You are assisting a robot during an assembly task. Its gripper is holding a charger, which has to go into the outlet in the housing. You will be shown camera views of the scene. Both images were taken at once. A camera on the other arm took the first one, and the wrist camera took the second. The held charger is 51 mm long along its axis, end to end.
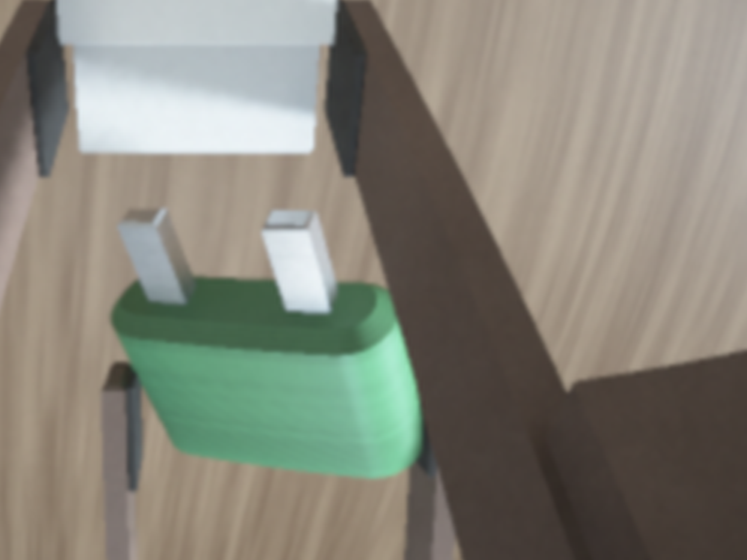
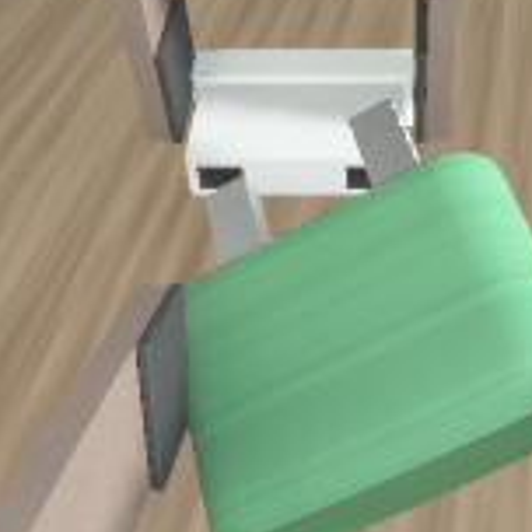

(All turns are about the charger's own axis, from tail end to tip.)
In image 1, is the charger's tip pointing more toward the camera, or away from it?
toward
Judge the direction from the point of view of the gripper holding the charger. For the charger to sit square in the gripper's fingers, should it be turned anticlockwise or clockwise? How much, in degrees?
24 degrees clockwise
